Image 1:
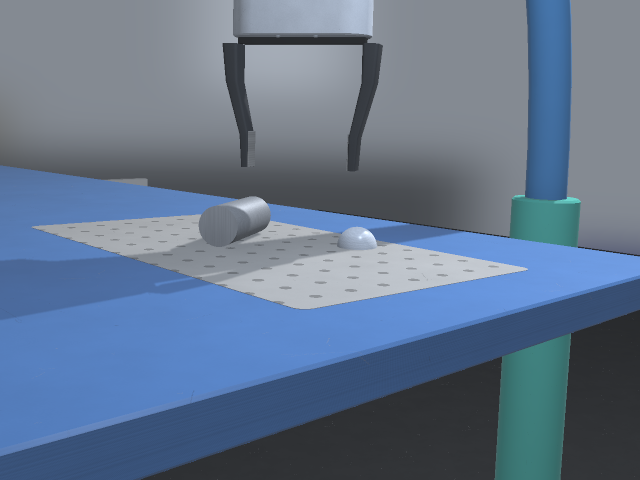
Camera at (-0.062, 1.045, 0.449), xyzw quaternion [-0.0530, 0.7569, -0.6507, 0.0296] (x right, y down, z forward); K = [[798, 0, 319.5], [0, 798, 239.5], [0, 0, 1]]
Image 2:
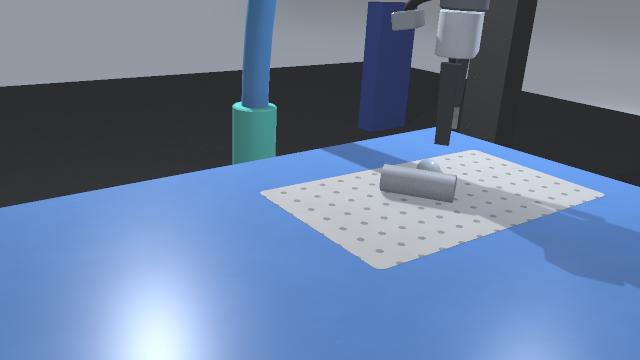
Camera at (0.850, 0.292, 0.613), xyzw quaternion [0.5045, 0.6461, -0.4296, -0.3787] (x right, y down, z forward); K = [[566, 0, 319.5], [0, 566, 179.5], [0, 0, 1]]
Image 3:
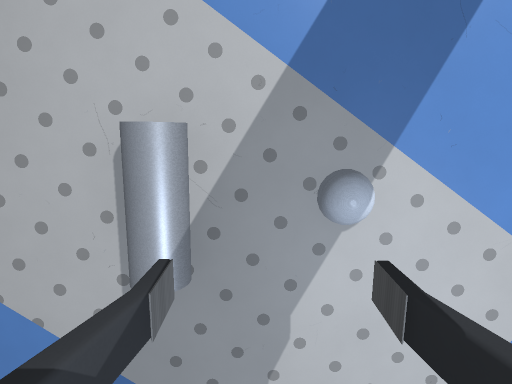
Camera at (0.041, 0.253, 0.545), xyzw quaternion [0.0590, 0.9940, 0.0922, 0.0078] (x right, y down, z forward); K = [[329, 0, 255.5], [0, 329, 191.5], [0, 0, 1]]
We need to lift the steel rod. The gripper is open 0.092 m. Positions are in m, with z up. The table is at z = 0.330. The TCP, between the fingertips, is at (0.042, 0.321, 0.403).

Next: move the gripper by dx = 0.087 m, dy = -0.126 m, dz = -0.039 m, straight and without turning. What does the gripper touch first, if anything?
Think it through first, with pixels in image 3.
Path of the gripper's tip: (273, 279) to (74, 37)
Height above the table: 0.073 m to 0.034 m
Nothing is in the way.
Answer: Nothing

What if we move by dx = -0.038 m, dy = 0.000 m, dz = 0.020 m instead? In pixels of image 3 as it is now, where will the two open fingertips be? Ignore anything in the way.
(254, 291) and (486, 293)

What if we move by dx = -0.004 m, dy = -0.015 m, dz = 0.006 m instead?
(174, 251) and (386, 252)

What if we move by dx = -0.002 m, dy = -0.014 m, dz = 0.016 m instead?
(164, 264) and (390, 266)

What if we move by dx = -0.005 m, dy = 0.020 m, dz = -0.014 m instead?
(195, 303) and (374, 304)

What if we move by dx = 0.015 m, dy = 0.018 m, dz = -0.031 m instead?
(166, 286) and (329, 287)

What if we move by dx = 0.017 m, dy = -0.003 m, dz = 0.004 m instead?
(134, 280) and (338, 282)

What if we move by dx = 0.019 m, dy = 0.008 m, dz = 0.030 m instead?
(107, 340) and (351, 342)

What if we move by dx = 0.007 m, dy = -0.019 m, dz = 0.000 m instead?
(152, 240) and (356, 242)
